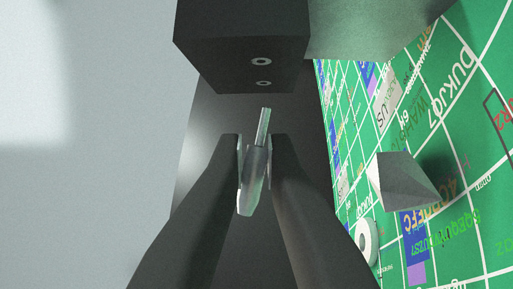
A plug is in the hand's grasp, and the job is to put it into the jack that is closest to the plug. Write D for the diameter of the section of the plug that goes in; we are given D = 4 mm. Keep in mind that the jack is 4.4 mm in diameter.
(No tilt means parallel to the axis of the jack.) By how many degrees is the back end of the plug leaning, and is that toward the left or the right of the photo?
12°, toward the left.
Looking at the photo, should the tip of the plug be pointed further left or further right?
It should be pointed further left.
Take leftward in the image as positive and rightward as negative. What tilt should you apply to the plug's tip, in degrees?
12°
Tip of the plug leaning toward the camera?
Yes
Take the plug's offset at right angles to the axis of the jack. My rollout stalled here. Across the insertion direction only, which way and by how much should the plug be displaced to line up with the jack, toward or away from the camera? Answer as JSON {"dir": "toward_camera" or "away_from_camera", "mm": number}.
{"dir": "toward_camera", "mm": 2}
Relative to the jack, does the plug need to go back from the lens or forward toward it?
Forward toward the lens, 2 mm.
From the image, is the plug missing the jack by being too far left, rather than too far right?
No
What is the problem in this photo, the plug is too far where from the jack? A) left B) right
B
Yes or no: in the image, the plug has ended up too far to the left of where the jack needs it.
No
